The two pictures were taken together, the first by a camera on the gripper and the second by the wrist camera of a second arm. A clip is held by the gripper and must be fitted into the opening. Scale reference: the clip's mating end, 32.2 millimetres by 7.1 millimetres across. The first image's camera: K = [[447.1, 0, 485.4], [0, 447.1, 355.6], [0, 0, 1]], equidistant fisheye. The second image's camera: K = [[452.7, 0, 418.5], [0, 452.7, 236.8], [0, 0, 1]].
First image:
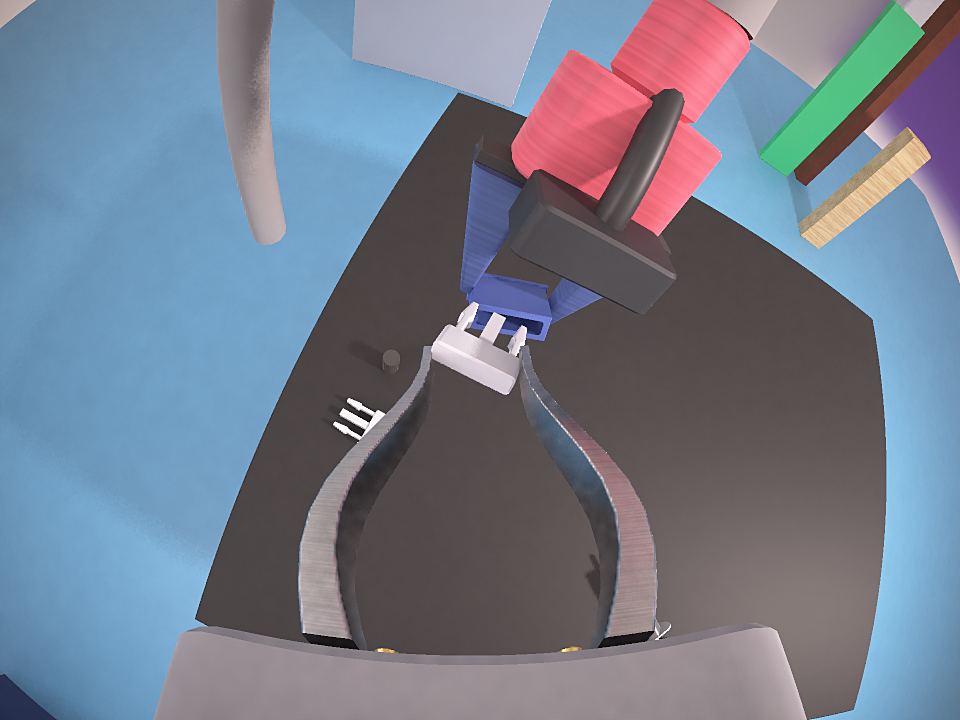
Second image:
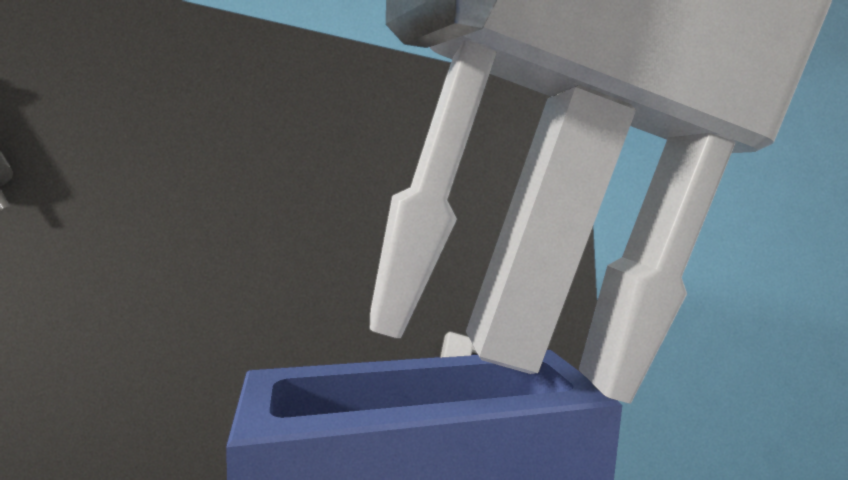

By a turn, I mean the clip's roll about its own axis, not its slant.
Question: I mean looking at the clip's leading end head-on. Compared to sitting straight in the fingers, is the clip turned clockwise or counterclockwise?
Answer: counterclockwise
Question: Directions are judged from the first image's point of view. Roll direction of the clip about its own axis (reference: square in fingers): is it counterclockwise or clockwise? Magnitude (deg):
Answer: 21° clockwise
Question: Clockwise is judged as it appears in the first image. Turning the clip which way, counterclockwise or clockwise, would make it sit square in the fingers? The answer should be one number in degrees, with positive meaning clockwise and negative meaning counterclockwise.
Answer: -21
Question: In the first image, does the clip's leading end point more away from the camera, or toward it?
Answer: away
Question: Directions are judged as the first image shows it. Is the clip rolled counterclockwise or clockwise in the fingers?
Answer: clockwise
